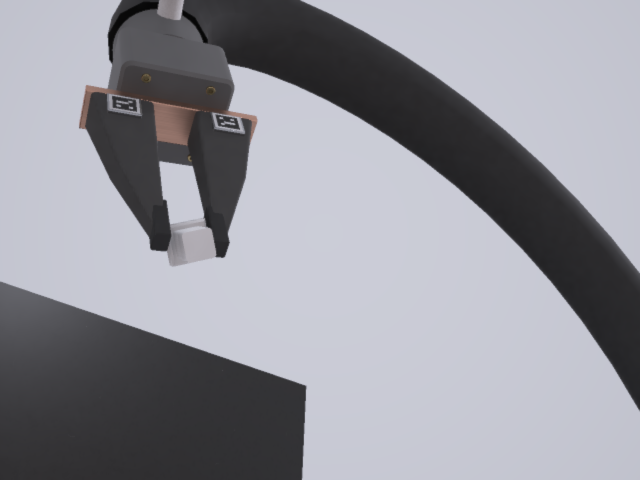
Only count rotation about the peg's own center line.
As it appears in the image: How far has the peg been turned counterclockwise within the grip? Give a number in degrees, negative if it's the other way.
18.4
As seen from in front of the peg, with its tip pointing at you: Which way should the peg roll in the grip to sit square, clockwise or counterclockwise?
clockwise
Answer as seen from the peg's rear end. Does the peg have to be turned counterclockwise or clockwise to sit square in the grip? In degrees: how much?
counterclockwise, 18.4°
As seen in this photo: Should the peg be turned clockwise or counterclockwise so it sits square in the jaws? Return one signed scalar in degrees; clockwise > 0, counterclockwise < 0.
18.4
